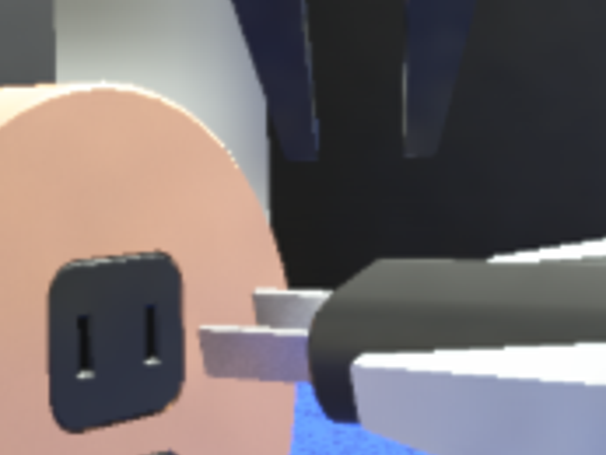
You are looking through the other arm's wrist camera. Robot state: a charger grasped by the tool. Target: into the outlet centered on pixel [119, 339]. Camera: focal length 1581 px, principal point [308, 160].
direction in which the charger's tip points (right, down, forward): [-0.86, 0.01, 0.51]
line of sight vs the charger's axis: 56.4°
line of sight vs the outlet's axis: 49.9°
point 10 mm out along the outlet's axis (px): [183, 343]
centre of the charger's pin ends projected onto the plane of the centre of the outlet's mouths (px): [172, 328]
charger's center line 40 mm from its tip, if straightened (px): [515, 347]
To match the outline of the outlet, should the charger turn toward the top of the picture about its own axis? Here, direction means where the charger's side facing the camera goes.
yes
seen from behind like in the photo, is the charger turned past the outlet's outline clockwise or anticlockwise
anticlockwise
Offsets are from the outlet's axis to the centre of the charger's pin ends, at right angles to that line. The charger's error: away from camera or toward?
Away from the camera.
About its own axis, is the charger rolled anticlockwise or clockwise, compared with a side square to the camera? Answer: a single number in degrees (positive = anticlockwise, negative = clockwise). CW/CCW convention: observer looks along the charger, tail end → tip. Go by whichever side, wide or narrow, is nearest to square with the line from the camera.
23.3
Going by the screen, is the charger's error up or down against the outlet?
The error is up on the screen.
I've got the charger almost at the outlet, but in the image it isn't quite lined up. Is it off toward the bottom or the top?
top
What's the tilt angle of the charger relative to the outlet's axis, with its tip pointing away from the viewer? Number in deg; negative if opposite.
-2.6
